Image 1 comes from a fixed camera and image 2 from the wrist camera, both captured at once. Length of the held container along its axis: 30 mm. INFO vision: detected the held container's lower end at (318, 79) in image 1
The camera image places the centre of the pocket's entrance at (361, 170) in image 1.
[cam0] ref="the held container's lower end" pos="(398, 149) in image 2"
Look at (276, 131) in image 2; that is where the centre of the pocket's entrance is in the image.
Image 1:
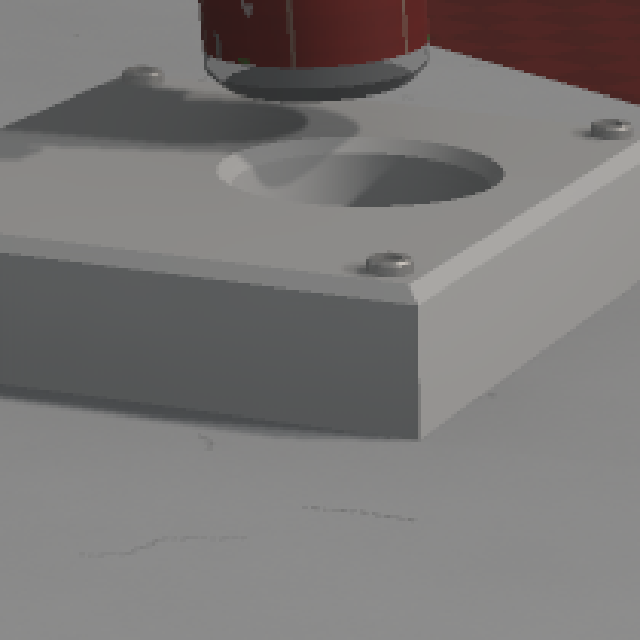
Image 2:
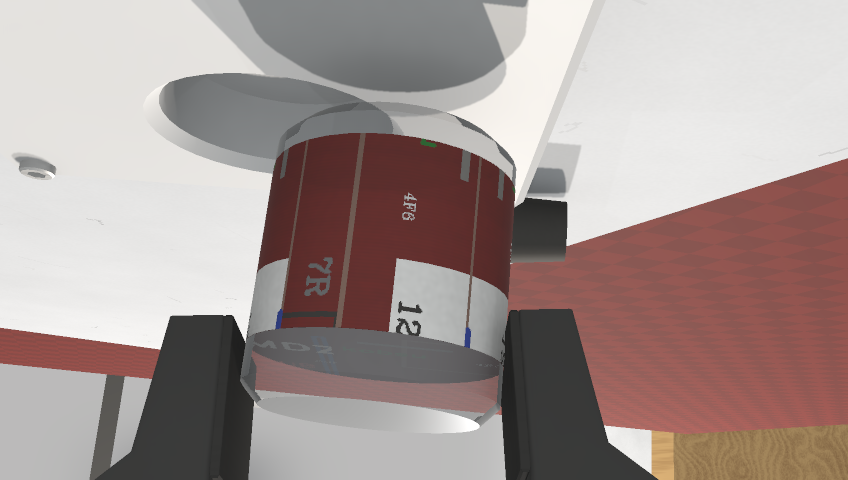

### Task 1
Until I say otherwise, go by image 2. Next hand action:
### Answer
Swing the held container's rear end 3° away from the camera, pivoting on its leading end. Move the held container 14.8 mm left and 14.4 mm away from the camera. Then slide it straight in.

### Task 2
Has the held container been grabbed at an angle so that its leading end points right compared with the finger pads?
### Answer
Yes
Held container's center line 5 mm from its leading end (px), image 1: (315, 38)
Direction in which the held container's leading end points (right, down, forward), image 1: [0.01, 0.92, 0.38]
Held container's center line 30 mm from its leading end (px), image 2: (368, 416)
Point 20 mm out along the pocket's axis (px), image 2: (257, 283)
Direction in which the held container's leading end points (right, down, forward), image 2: [0.09, -0.94, 0.32]
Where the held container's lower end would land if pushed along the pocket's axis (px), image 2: (403, 99)
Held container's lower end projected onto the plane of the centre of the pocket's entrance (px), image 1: (319, 129)
